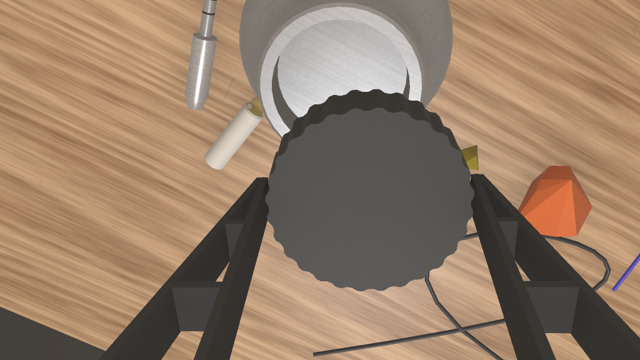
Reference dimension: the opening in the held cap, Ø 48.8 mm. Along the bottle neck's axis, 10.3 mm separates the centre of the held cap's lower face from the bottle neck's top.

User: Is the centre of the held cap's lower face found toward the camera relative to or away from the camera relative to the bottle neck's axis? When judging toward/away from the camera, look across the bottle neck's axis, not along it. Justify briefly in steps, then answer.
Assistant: Leading end at (367, 181), bottle neck at (340, 89)
Gap along the axis ≈ 10.3 mm
Pushed straight on, it lands at (367, 165)
Its miss has a component of 75.1 px away from the camera
Scale that way ≈ 3.17 px/mm
Offset = 75.1 / 3.17 = 23.7 mm
Final answer: Away
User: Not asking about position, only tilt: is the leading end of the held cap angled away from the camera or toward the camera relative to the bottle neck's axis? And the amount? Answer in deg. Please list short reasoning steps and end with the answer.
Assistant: If it were straight, the held cap would be seen about 28° from end-on
It's seen about 26° from end-on
Its rear end leans 28 - 26 = 2° toward the camera, so its leading end points away from the camera
Final answer: Away, 2°
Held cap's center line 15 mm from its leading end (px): (368, 206)
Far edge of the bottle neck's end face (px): (338, 161)
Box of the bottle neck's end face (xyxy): [260, 7, 421, 161]
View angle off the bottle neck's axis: 19°
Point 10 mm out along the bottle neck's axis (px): (339, 101)
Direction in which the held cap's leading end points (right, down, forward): [0.04, -0.44, 0.90]
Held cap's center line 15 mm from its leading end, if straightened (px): (367, 208)
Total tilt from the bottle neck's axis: 2°
